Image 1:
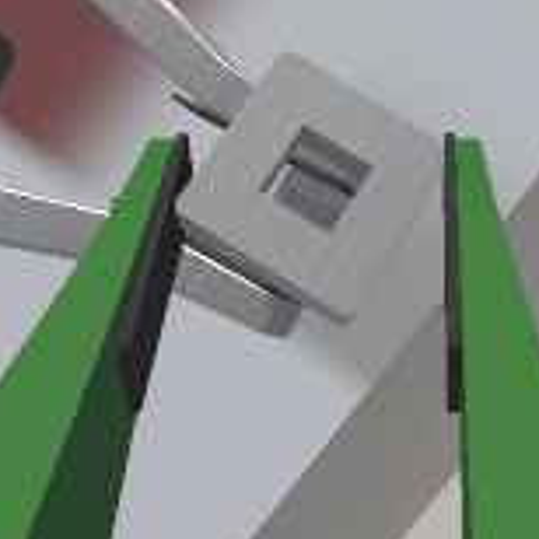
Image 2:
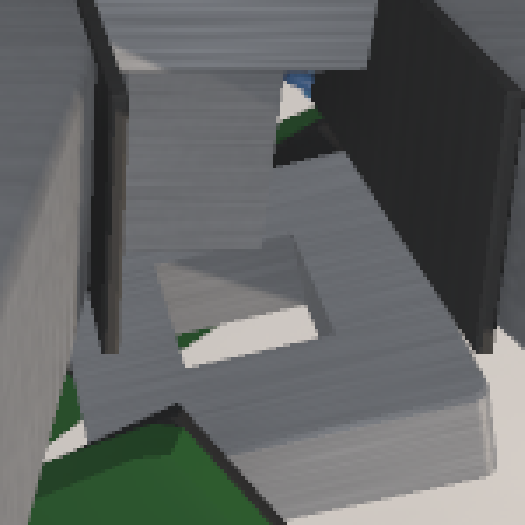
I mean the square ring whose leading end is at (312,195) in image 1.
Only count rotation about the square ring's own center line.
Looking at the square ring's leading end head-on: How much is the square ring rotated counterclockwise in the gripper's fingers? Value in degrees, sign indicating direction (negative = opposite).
30
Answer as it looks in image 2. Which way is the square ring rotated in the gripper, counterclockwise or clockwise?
Counterclockwise
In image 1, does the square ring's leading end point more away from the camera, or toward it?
Away
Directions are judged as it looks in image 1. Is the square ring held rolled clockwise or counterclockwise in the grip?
Clockwise
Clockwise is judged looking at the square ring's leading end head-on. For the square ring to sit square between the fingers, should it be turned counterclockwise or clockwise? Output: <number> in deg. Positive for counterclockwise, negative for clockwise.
-30
